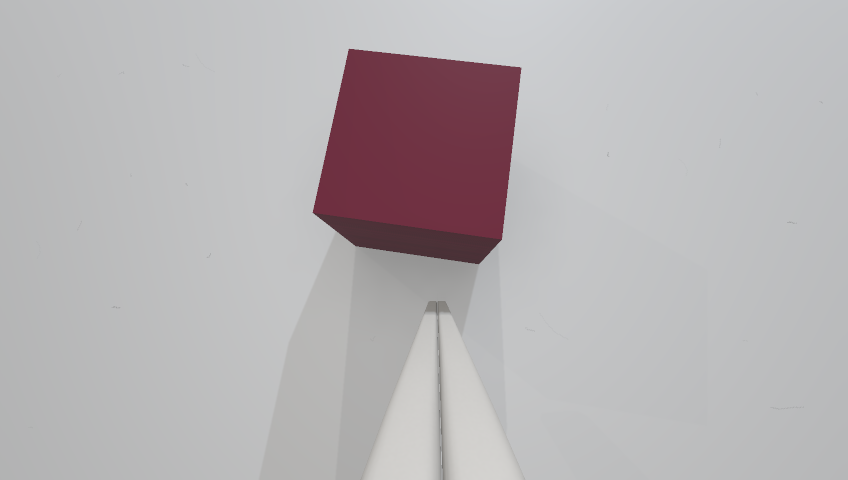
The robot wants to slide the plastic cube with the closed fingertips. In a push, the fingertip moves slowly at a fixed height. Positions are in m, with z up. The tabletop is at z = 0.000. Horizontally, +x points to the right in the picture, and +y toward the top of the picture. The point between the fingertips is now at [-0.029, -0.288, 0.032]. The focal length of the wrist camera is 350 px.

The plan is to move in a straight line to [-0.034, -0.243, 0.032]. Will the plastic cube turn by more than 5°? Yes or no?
No

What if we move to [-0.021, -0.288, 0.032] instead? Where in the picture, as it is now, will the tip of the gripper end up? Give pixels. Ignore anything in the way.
[461, 315]

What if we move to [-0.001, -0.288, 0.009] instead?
[509, 314]

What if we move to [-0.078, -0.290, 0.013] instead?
[306, 319]

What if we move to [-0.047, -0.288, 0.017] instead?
[387, 315]

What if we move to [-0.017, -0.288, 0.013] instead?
[468, 314]

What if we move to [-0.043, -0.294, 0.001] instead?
[401, 330]
